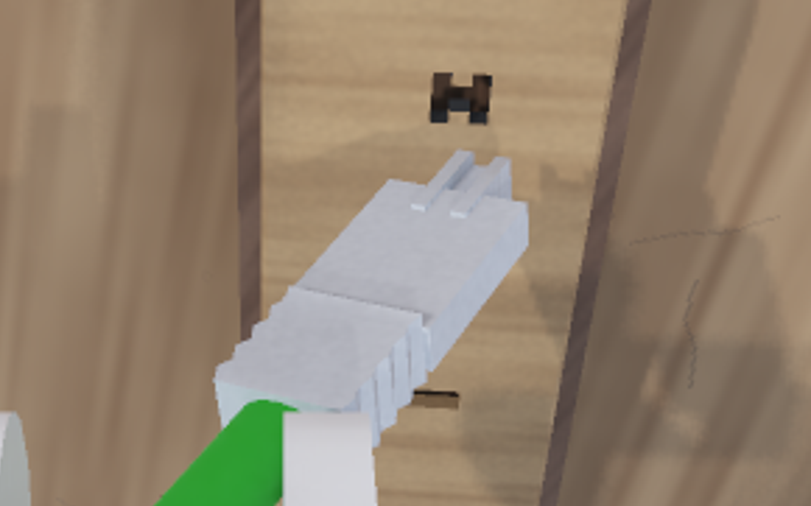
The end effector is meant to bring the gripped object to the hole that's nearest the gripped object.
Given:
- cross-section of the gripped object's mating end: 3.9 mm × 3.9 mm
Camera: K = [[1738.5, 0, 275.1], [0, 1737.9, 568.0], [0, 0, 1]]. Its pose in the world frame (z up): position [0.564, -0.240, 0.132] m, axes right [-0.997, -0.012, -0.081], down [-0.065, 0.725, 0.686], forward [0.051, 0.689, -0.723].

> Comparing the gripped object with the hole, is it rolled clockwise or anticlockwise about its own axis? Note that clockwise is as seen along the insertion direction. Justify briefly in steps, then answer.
Across its leading end, its midline runs from (460, 173) to (512, 182)
Matched to the hole, that would run from (460, 169) to (512, 186)
So it's rolled about 9° anticlockwise
So: anticlockwise
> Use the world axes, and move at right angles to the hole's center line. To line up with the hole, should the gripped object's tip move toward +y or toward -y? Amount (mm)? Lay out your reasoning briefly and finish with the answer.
Move to the right ≈ -1.9 mm, along [-1.00, -0.08, 0.01]
Move away from the viewer ≈ -0.3 mm, along [-0.08, 0.99, -0.11]
y: -1.9 × -0.08 + -0.3 × 0.99 = -0.1 mm
So: 0.1 mm -y
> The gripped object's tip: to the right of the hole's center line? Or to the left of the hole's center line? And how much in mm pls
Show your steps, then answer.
Leading end at (486, 178), hole at (460, 98)
Gap along the axis ≈ 9.0 mm
Pushed straight in, it lands at (486, 101)
Its miss has a component of 26.2 px to the right
Scale that way ≈ 13.89 px/mm
Offset = 26.2 / 13.89 = 1.9 mm
So: 1.9 mm right
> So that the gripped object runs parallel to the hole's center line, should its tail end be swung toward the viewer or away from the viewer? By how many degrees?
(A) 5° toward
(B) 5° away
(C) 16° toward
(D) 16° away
B
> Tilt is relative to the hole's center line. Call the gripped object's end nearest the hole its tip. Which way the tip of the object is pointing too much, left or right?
It points too much to the right.
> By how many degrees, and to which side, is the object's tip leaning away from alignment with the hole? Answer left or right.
24 degrees, right
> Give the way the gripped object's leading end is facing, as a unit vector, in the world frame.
[-0.41, -0.04, -0.91]
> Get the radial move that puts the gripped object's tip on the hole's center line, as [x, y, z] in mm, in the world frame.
[1.9, -0.1, 0.0]
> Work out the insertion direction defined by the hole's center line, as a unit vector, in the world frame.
[0.00, -0.11, -0.99]
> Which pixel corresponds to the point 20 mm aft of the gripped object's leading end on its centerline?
(355, 337)
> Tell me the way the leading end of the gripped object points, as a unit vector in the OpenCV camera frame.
[0.48, -0.63, 0.61]
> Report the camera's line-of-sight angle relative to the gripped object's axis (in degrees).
38
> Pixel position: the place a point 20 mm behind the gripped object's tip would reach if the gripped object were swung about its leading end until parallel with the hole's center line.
(484, 377)
